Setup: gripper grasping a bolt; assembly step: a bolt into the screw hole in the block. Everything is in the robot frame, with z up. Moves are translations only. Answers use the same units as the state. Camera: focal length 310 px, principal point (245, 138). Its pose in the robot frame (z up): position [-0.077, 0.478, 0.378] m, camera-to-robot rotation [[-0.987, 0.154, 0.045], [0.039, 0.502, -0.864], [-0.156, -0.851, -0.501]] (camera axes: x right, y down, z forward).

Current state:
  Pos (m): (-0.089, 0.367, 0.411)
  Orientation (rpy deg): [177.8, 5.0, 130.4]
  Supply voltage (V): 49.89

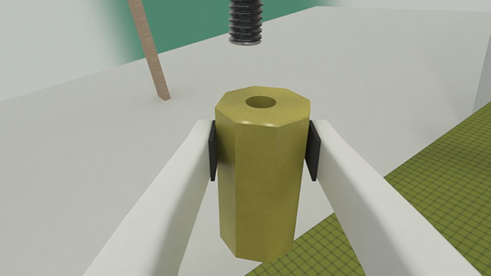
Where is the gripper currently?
(-0.089, 0.367, 0.411)

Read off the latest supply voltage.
49.89 V

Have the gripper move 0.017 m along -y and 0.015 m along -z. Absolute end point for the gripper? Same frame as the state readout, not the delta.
(-0.089, 0.350, 0.396)
